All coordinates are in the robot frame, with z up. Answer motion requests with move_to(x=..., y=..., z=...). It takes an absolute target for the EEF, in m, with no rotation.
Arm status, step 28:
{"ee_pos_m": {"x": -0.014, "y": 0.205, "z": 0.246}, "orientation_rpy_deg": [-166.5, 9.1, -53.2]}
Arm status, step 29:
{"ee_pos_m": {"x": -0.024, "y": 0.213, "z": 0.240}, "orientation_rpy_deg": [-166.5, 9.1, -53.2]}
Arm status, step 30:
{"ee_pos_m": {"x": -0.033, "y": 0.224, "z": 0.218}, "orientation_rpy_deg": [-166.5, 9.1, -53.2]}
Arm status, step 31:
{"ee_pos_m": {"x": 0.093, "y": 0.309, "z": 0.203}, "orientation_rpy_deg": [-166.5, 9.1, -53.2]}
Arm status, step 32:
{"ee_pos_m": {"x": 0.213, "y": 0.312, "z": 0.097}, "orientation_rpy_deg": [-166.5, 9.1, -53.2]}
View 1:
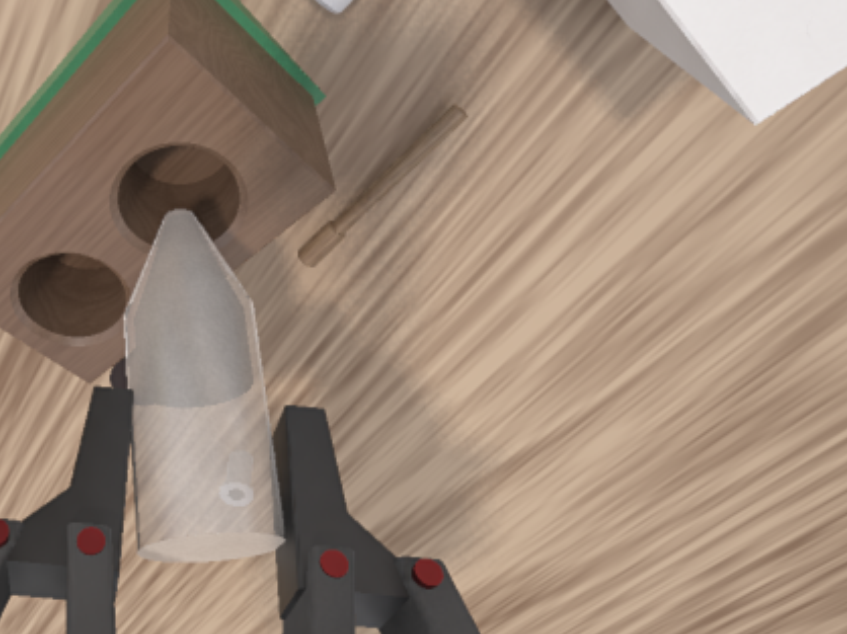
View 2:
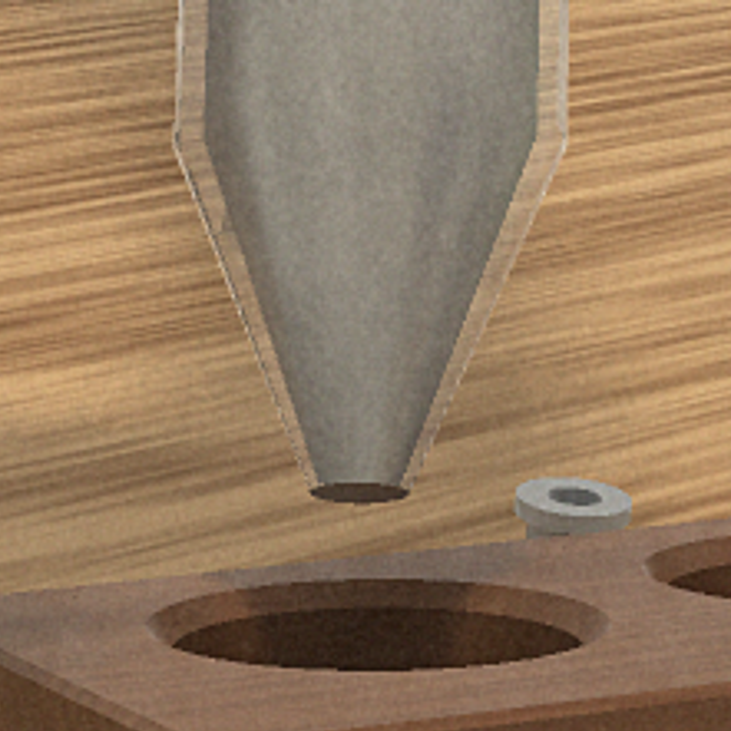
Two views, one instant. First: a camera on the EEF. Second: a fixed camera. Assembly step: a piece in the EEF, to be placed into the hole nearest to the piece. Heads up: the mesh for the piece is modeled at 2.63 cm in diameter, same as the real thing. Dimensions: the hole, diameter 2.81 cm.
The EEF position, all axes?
{"x": 0.213, "y": 0.312, "z": 0.097}
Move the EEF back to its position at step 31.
move_to(x=0.093, y=0.309, z=0.203)
